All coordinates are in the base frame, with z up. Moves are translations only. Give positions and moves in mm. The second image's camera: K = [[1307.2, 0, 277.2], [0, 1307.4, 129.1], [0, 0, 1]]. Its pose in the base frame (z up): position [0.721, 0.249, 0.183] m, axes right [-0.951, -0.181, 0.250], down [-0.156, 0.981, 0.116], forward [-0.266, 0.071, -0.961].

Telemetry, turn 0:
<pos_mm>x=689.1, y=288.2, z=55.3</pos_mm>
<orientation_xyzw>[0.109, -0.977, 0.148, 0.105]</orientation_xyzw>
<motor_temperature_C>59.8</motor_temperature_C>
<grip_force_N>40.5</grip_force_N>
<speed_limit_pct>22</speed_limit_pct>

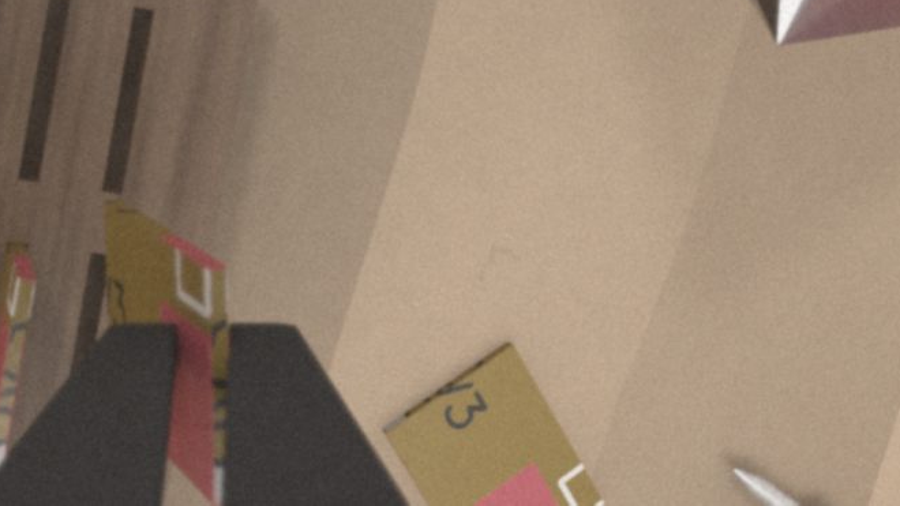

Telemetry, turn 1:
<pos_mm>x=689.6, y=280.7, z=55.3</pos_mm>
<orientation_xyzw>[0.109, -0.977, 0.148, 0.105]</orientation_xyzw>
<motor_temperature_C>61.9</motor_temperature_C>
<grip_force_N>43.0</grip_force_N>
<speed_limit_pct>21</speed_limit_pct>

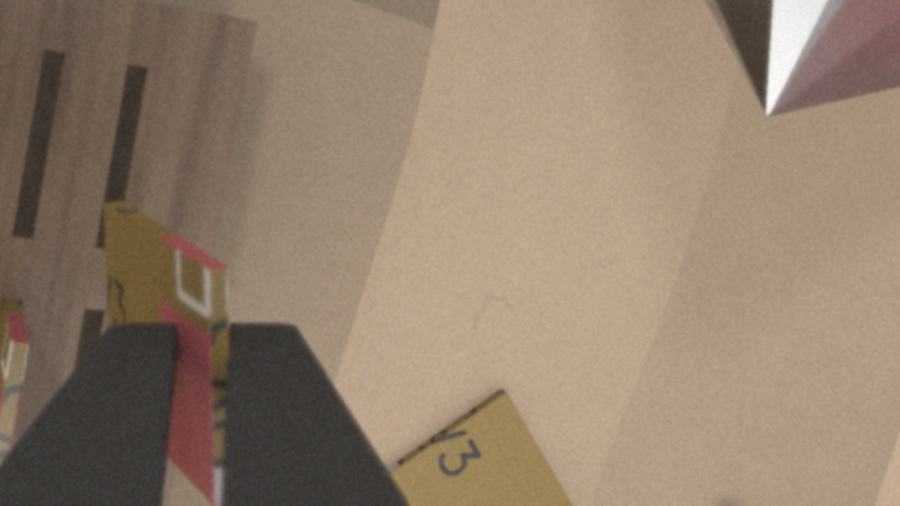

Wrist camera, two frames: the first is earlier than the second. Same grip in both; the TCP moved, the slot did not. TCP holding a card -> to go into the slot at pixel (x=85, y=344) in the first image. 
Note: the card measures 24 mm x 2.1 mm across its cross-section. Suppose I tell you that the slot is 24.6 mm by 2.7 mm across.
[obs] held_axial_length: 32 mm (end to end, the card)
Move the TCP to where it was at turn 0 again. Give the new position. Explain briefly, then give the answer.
Now at x=689.6, y=280.7, z=55.3
Move by x=-0.5, y=7.5, z=0.0
x: 689.6 - 0.5 = 689.1
y: 280.7 + 7.5 = 288.2
z: 55.3 + 0.0 = 55.3
Answer: x=689.1, y=288.2, z=55.3
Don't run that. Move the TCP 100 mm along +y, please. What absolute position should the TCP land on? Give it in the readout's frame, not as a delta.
x=689.6, y=380.7, z=55.3
